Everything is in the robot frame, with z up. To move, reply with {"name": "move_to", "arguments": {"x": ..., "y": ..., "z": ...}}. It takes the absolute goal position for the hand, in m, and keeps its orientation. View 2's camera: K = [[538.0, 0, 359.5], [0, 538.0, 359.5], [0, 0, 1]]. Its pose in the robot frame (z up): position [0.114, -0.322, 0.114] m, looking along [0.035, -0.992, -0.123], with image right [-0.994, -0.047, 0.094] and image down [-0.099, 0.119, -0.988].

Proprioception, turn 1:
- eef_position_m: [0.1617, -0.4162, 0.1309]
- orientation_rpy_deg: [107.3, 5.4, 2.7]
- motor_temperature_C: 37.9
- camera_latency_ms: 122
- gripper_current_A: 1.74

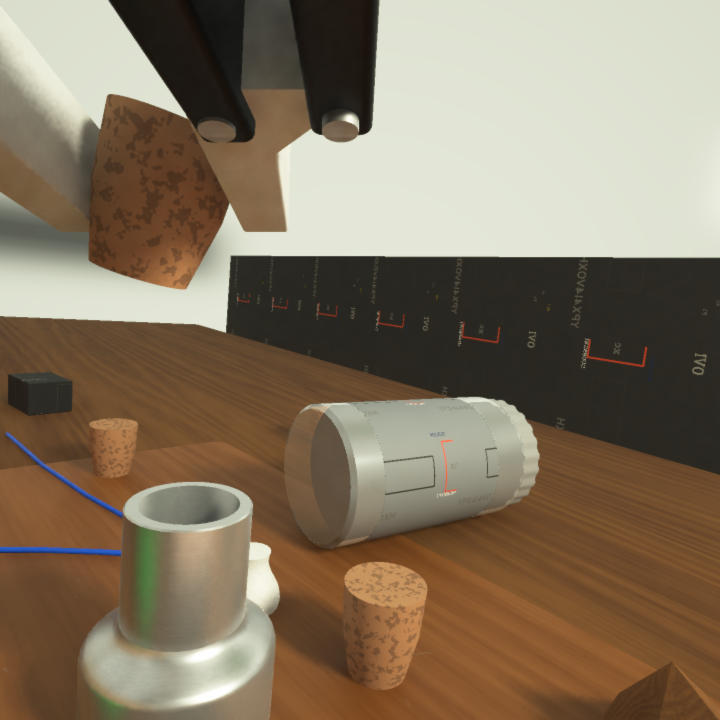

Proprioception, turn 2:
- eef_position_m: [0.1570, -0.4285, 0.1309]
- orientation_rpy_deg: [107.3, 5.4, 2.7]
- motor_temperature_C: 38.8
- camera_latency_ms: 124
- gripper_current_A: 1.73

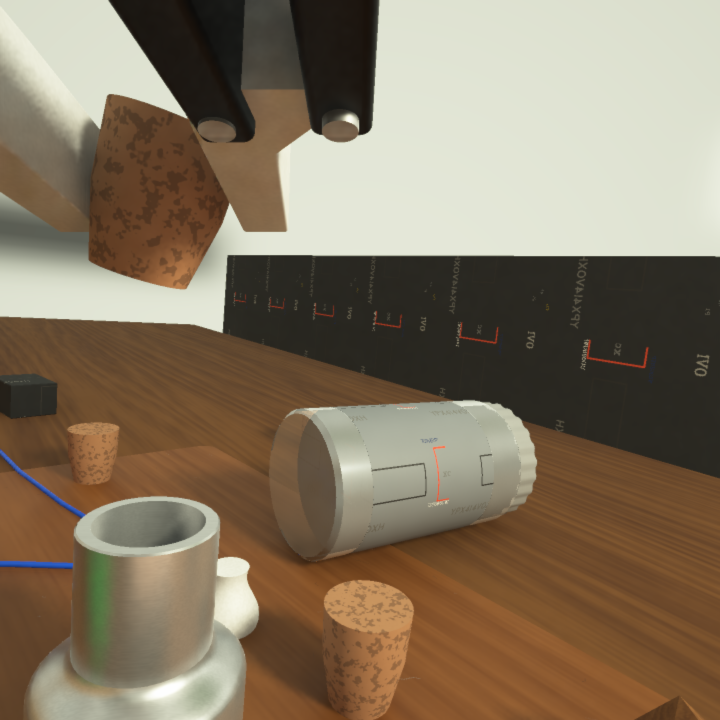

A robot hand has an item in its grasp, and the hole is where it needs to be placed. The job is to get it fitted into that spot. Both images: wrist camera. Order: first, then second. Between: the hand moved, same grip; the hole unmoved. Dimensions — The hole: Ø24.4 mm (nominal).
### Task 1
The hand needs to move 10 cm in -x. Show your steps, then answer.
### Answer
Now at [0.1570, -0.4285, 0.1309]
Move by [-0.1000, 0.0000, 0.0000]
x: 0.1570 - 0.1000 = 0.0570
y: -0.4285 + 0.0000 = -0.4285
z: 0.1309 + 0.0000 = 0.1309
Final answer: {"name": "move_to", "arguments": {"x": 0.0570, "y": -0.4285, "z": 0.1309}}
